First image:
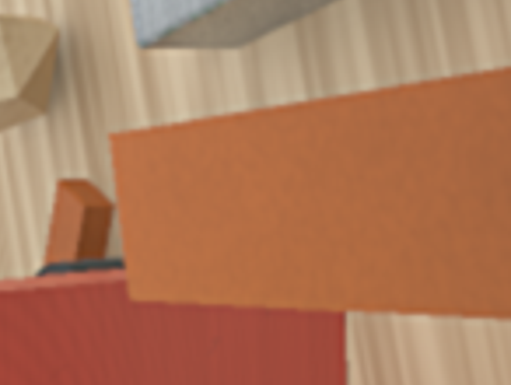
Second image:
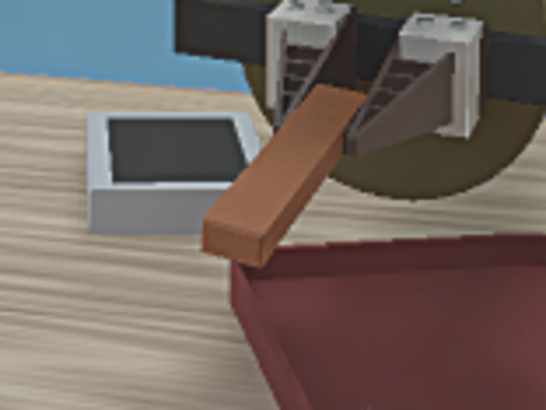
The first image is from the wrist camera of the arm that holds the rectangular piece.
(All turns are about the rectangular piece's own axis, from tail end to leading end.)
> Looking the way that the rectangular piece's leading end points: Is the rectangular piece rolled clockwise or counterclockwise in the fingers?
Counterclockwise
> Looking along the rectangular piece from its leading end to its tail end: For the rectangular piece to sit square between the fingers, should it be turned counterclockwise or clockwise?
Counterclockwise
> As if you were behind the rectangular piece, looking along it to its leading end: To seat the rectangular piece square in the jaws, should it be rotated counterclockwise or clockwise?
Clockwise
